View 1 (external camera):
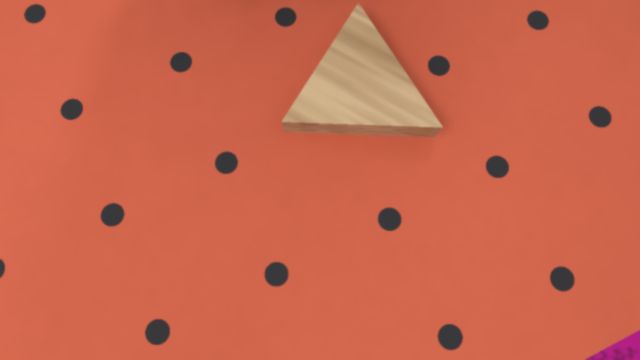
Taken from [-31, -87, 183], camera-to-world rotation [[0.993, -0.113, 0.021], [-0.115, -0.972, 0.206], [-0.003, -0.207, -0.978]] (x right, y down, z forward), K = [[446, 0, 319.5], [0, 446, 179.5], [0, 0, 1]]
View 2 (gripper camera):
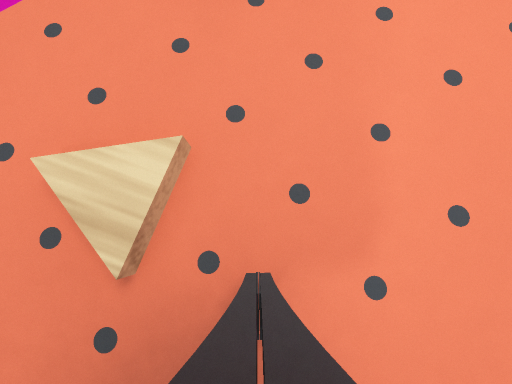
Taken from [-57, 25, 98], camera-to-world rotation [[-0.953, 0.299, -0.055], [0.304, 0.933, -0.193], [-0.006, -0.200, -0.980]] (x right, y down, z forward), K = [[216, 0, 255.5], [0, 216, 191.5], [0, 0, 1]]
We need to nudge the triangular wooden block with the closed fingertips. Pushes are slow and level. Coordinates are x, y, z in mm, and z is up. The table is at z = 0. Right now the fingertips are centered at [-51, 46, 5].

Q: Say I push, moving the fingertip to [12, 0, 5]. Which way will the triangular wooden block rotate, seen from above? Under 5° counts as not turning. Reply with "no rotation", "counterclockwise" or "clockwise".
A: clockwise

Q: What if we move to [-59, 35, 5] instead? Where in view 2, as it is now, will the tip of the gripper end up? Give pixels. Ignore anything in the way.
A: [268, 259]
